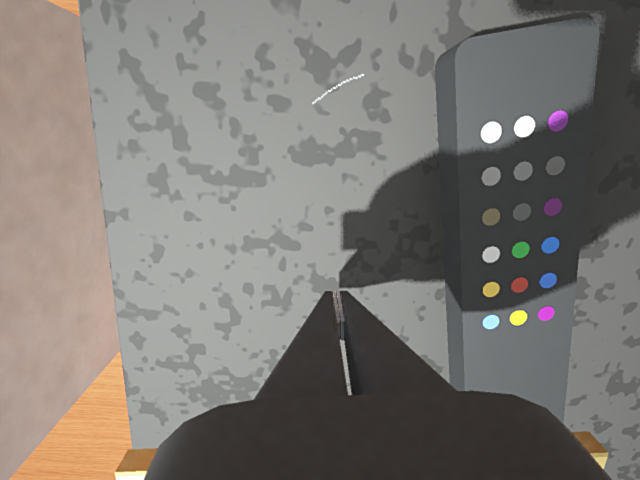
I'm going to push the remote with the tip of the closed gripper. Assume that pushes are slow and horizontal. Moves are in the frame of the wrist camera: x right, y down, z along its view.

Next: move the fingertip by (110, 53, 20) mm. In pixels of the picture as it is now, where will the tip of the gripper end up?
(549, 394)

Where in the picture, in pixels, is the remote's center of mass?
(506, 267)

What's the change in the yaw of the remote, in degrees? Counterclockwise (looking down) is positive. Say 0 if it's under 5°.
25

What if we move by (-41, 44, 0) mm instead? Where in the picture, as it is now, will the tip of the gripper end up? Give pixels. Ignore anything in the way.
(243, 396)

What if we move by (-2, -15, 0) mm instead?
(330, 264)

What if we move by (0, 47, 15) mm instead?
(334, 388)

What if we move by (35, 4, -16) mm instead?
(424, 316)
